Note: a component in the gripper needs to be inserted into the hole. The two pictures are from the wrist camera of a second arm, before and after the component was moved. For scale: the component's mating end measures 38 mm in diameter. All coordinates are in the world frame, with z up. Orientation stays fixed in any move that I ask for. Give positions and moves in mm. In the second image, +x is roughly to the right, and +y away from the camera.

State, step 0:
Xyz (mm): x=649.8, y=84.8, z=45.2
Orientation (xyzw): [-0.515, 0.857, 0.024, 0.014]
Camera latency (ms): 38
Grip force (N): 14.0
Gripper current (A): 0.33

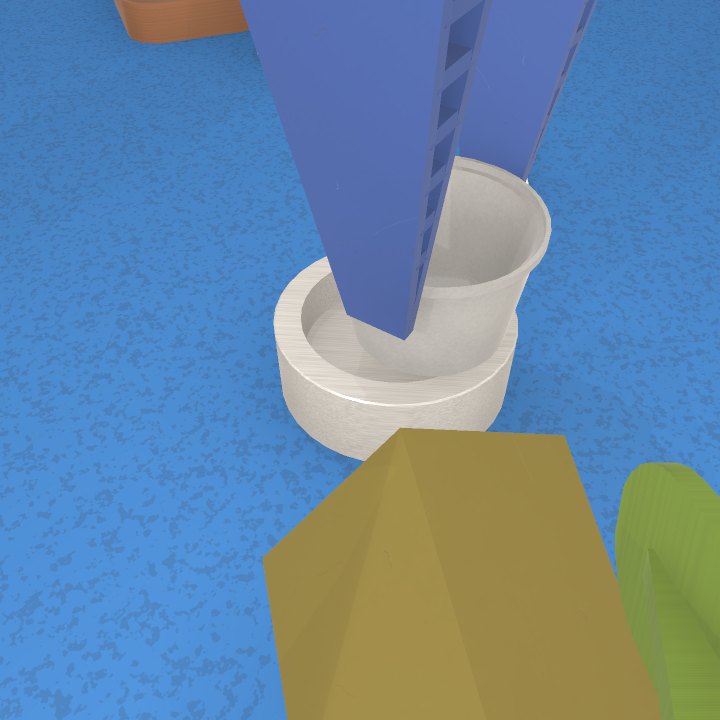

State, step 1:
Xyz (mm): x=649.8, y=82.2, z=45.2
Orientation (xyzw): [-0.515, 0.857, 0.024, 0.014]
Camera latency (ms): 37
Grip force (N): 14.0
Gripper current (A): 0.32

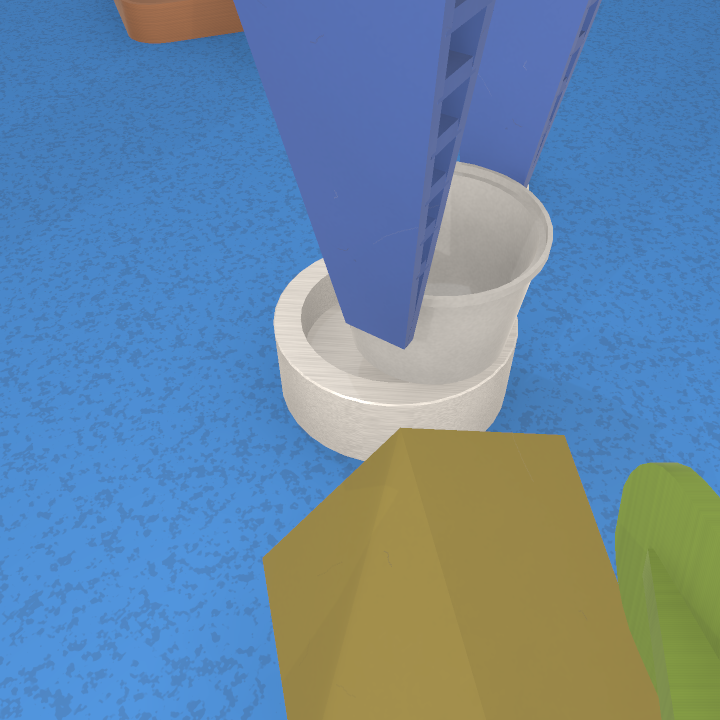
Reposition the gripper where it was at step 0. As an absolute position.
x=649.8, y=84.8, z=45.2
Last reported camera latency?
37 ms
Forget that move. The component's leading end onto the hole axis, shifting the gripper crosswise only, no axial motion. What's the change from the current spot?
x=-8.3, y=6.5, z=0.0
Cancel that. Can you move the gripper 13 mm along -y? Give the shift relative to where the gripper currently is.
x=0.0, y=-13.0, z=0.0
